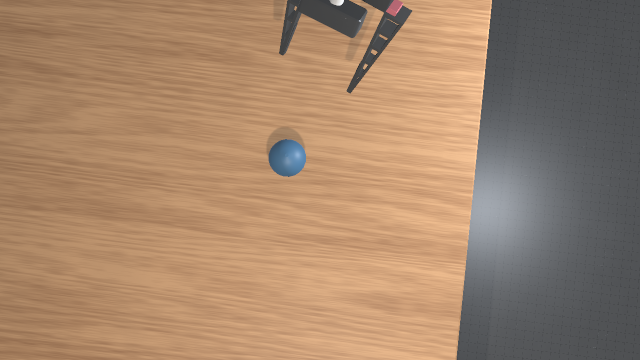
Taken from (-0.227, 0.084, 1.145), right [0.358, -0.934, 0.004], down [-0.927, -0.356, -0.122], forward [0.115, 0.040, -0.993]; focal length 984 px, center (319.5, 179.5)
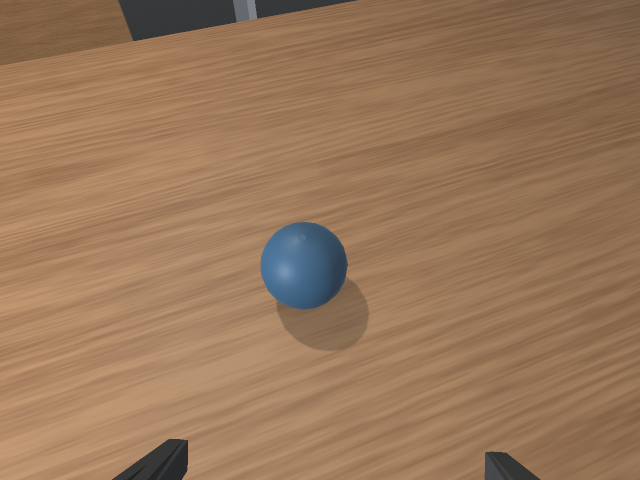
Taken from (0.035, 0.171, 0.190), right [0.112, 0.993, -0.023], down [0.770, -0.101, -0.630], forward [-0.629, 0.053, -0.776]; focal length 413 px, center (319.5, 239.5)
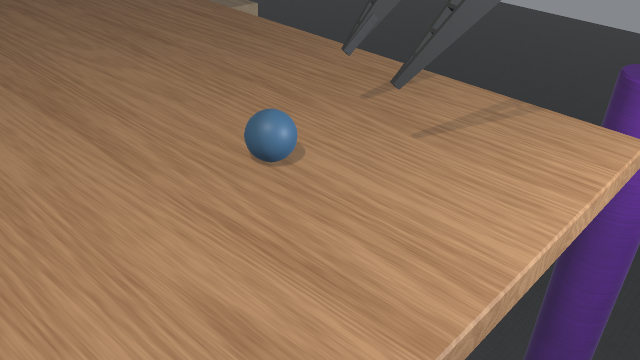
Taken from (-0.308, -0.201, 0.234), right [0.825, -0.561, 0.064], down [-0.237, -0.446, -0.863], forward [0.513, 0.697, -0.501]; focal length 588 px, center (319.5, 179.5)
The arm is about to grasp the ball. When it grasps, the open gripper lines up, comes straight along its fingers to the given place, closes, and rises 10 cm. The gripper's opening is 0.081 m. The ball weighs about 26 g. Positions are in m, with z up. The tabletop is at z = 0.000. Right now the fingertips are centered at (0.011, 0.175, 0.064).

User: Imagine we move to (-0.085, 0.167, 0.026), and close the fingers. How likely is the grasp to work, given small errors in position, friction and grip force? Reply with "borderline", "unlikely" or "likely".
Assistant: likely

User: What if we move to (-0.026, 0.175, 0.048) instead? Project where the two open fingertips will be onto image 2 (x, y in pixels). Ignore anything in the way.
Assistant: (209, 353) and (433, 359)

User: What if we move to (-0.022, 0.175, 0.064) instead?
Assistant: (197, 342) and (446, 350)
